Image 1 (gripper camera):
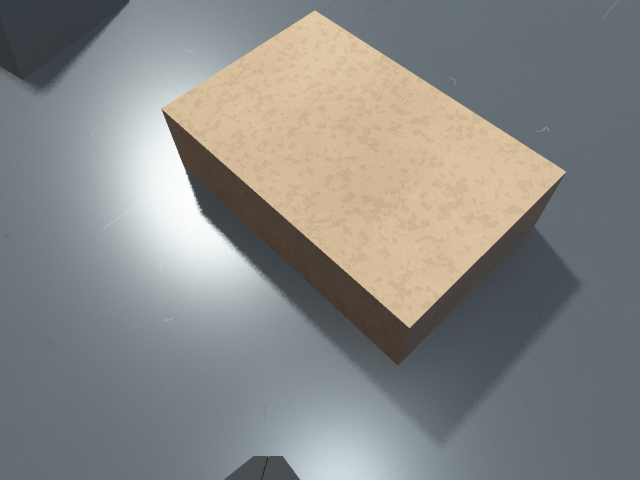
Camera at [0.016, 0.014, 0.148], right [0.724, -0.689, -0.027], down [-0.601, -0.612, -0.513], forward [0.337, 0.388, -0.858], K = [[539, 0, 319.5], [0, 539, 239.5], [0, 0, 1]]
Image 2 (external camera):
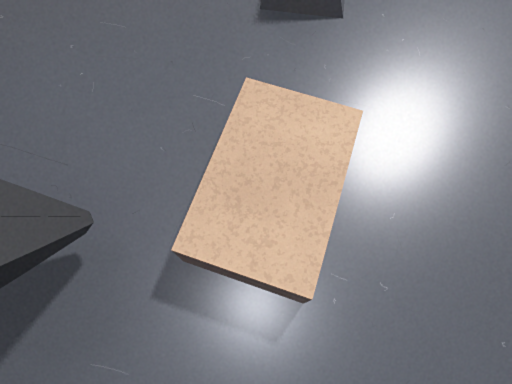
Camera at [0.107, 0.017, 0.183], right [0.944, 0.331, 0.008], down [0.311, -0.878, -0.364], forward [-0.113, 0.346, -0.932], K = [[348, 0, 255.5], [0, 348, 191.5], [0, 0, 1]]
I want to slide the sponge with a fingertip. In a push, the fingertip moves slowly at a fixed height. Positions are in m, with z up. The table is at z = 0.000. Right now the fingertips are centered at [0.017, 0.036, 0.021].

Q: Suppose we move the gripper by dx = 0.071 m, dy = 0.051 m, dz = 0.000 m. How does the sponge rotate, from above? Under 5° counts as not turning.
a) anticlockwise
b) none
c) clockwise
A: b

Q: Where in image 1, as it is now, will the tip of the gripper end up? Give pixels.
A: [336, 163]
